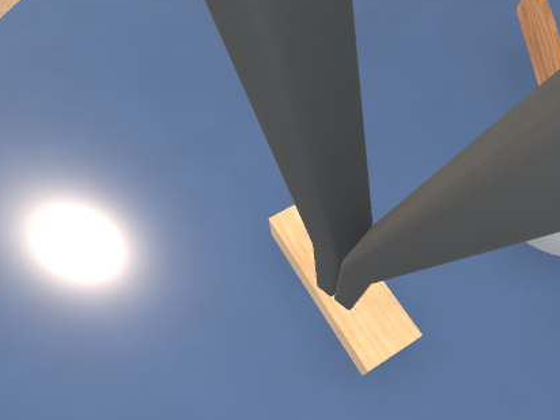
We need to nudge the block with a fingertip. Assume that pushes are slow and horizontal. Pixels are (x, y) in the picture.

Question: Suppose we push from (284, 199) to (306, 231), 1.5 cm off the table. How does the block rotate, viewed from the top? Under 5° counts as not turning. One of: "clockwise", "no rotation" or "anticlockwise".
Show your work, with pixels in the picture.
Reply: In the picture, it goes mostly down.
The center of mass is at (339, 279).
The push's line passes through the center of mass.
Pushing down, through the center of mass, slides it with almost no turn.
Answer: no rotation
